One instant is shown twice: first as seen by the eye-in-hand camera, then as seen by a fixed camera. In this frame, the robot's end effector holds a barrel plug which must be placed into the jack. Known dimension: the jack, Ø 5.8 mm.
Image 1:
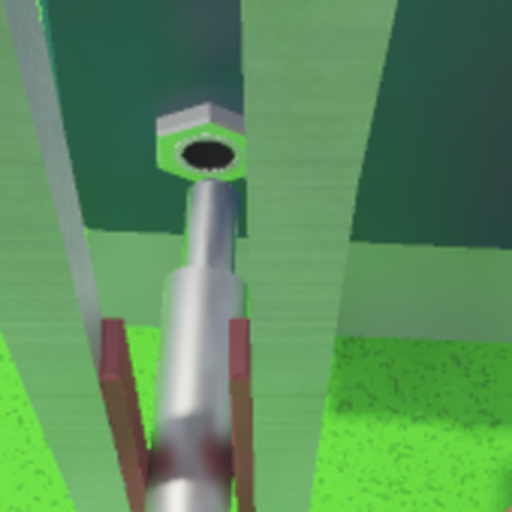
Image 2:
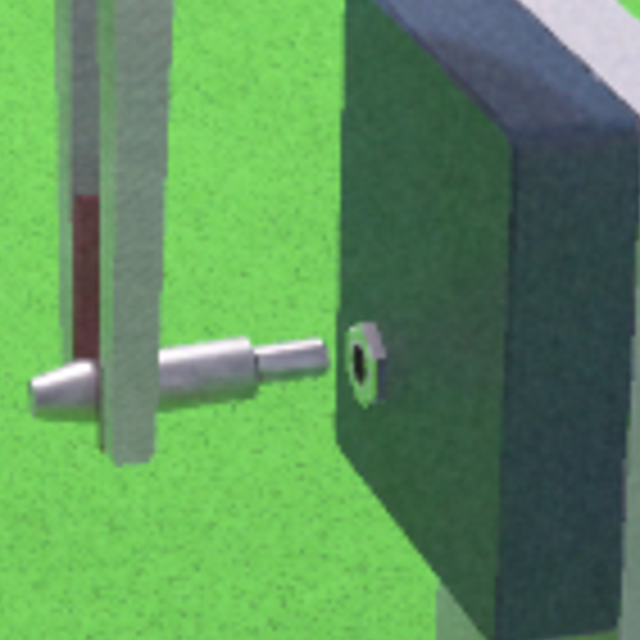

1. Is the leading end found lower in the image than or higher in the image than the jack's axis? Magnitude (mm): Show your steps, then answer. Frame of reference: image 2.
Leading end at (326, 356), jack at (359, 364)
Gap along the axis ≈ 5.2 mm
Pushed straight in, it lands at (362, 352)
Its miss has a component of 12.2 px up in the image
Scale that way ≈ 7.26 px/mm
Offset = 12.2 / 7.26 = 1.7 mm
Answer: 1.7 mm higher
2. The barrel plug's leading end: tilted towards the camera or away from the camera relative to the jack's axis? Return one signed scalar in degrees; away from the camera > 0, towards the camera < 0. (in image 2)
-4
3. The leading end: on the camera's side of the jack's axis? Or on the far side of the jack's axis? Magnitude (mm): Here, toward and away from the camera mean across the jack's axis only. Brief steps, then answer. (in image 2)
Image 2: leading end at (326, 356), jack at (359, 364)
Image 1: leading end at (214, 187), jack at (208, 155)
Let g be the gap along the axis, d the offset away from image 2's camera, and s the offset downward in image 2
s ≈ -1.7 mm
In image 2 it looks 4.4 mm out along the axis: 0.95 g + 0.31 d = 4.4
In image 1 it looks 0.7 mm across the axis (right is positive): -0.89 d + 0.45 s = 0.7
Solving: g = 5.2 mm, d = -1.6 mm
Answer: 1.6 mm to the camera's side
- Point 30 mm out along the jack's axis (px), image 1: (199, 417)
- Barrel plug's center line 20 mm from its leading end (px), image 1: (199, 368)
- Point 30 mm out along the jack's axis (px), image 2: (152, 390)
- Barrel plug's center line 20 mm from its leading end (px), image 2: (185, 377)
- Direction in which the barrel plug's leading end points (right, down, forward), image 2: [0.98, -0.14, 0.17]
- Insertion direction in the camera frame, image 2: [0.97, -0.11, 0.23]
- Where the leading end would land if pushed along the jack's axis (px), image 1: (215, 143)
